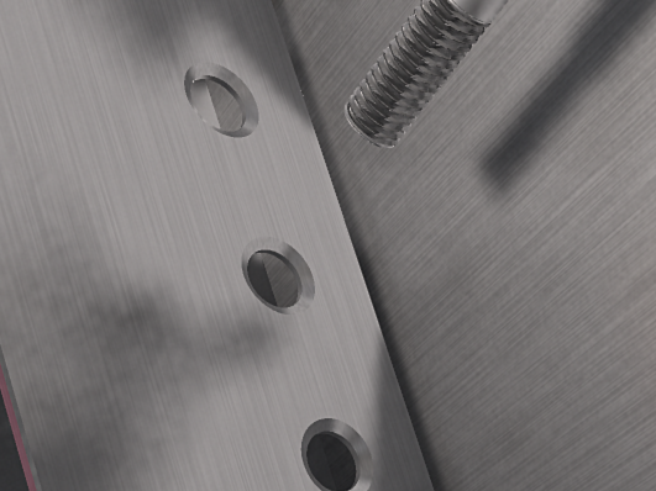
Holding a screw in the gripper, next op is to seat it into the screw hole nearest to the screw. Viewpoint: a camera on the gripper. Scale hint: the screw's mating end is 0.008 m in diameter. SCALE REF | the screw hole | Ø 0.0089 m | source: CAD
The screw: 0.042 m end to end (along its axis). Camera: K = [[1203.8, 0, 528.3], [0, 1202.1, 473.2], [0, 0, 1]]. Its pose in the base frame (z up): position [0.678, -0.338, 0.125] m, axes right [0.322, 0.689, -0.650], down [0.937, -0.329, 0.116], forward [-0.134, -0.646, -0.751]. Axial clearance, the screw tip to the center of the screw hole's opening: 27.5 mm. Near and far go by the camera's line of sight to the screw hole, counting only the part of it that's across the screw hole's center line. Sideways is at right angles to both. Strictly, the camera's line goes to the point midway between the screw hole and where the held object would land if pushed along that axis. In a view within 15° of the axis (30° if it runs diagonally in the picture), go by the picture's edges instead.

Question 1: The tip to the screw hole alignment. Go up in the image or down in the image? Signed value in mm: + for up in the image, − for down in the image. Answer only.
-7

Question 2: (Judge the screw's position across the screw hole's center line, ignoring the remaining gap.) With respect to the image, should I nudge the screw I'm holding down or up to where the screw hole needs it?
down

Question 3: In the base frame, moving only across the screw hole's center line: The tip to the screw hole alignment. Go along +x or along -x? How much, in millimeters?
7 mm +x

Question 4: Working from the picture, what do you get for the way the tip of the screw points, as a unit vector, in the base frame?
[0.25, -0.97, 0.05]

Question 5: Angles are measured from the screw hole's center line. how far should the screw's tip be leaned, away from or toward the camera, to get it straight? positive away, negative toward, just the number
+10°

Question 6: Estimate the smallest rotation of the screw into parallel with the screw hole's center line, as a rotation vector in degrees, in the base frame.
[3, 0, -14]

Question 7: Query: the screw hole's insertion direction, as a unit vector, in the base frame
[0.00, -1.00, 0.00]

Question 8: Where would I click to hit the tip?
[369, 126]

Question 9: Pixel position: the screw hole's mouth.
[279, 275]

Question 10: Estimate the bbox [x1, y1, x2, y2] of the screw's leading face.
[343, 102, 395, 149]

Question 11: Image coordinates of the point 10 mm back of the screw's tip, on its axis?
[415, 65]

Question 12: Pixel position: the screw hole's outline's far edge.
[295, 260]

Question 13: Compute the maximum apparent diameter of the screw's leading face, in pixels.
64

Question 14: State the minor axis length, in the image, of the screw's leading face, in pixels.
28

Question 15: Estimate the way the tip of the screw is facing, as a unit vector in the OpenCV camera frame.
[-0.62, 0.56, 0.56]

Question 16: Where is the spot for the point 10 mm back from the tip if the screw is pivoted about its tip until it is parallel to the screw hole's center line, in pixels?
[420, 82]

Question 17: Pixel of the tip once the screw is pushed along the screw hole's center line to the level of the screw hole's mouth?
[249, 228]
